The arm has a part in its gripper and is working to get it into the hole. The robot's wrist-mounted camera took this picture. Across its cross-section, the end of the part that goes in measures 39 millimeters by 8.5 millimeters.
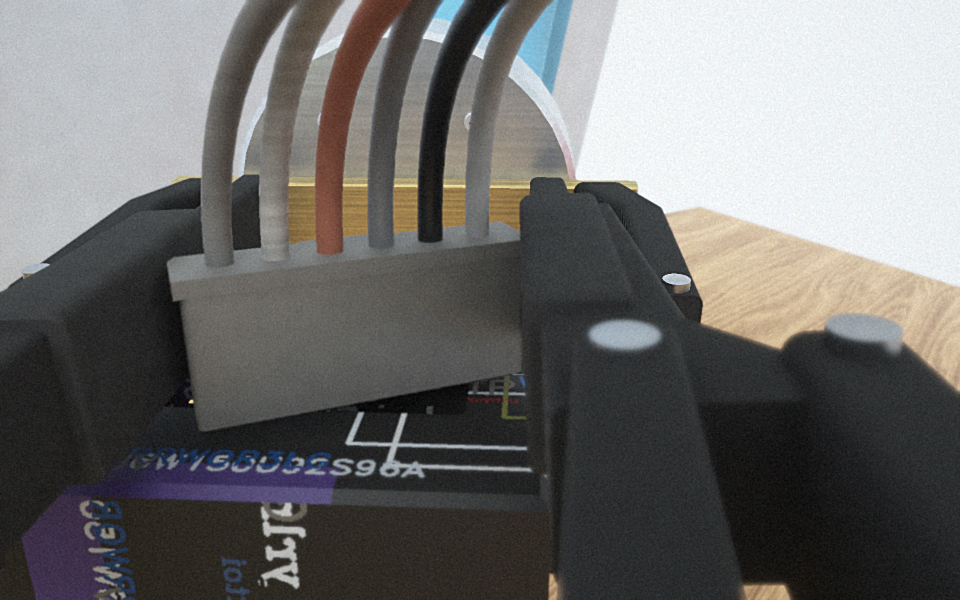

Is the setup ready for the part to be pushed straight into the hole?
Not yet. Turn the part 27 degrees clockwise, as seen from its rear end. Shift the part 6.7 mm to the left and 2.6 mm away from the viewer. Then push it straight in.
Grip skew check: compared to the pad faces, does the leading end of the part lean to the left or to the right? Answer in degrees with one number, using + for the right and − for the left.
-3
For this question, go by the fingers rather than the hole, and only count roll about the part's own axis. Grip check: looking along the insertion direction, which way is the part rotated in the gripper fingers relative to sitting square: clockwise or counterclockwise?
Counterclockwise
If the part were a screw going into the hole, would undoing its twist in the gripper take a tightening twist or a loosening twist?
It would take a tightening twist of 25 degrees.
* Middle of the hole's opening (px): x=309, y=393
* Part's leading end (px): x=364, y=387
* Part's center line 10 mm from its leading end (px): x=359, y=310
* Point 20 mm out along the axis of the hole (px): x=296, y=237
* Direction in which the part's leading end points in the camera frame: [0.00, 0.94, 0.34]
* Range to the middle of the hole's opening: 10.3 cm
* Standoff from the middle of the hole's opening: 1.5 mm
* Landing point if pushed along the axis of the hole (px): x=364, y=398
